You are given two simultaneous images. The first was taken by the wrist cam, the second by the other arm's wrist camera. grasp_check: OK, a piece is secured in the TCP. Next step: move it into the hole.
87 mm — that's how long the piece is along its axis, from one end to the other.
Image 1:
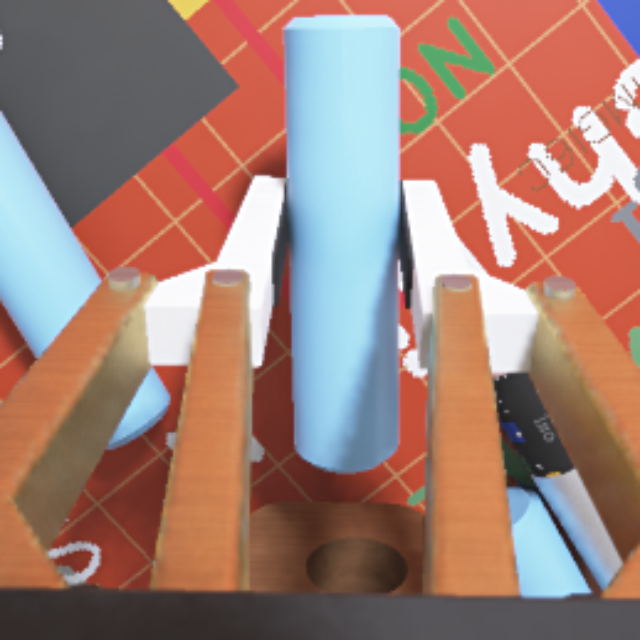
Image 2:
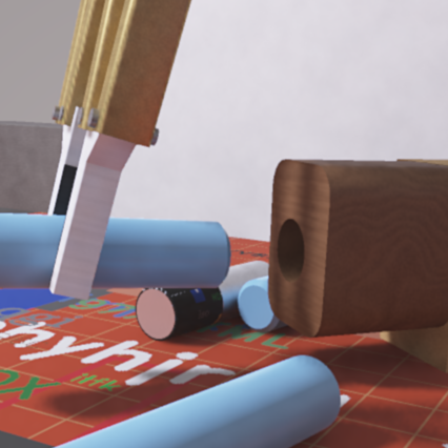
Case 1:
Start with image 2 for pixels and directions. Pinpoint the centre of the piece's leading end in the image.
(220, 254)
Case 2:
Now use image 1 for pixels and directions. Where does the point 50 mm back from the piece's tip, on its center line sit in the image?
(343, 214)
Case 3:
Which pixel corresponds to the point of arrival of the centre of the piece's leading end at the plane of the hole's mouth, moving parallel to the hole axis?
(344, 566)
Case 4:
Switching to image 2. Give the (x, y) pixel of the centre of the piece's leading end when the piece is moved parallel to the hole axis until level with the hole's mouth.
(293, 252)
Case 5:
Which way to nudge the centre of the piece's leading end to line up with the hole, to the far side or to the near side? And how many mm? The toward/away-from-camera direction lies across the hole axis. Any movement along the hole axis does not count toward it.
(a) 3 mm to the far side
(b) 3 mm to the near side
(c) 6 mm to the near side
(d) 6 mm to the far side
a
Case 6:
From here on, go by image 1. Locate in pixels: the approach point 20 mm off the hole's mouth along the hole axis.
(359, 478)
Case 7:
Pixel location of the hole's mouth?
(356, 566)
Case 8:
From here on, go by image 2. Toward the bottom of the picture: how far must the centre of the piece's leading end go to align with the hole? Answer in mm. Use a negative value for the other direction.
-1
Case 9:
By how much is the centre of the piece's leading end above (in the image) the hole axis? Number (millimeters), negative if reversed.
-1
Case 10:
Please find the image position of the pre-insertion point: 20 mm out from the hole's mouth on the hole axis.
(235, 252)
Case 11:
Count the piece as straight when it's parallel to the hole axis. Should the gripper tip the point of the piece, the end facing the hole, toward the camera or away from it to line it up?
Toward the camera
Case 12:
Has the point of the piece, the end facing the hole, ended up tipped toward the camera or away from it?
Away from it
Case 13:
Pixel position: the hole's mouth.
(290, 250)
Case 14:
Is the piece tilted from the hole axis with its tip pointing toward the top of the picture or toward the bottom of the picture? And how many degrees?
Down, 3°
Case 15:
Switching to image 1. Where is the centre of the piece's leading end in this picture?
(346, 450)
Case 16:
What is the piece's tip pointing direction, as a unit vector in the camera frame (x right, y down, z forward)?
[0.01, 0.98, 0.21]
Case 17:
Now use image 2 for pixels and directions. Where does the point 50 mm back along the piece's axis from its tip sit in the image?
(63, 252)
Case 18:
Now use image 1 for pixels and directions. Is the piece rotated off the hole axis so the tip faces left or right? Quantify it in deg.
Right, 2°
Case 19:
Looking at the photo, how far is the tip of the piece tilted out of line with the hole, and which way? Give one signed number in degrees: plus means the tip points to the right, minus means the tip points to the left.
2°
